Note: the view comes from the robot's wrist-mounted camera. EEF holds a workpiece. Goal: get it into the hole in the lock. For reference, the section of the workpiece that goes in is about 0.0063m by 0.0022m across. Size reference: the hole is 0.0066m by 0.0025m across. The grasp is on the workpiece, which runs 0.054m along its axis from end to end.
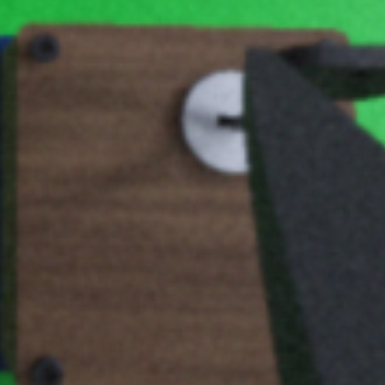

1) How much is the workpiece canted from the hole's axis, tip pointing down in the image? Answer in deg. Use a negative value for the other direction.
8
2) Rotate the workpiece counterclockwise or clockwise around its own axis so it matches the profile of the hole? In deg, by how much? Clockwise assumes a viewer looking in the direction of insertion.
0 degrees
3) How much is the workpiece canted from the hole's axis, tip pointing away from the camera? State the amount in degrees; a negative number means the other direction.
-1
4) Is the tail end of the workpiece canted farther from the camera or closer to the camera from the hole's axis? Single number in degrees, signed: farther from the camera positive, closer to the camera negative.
1
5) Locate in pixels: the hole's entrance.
(233, 121)
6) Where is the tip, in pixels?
(236, 126)
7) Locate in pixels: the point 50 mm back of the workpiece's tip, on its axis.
(358, 62)
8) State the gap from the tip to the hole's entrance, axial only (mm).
0.5 mm
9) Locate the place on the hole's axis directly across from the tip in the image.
(233, 121)
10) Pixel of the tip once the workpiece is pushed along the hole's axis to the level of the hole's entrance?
(235, 127)
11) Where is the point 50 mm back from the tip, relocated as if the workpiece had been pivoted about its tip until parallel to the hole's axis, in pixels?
(363, 113)
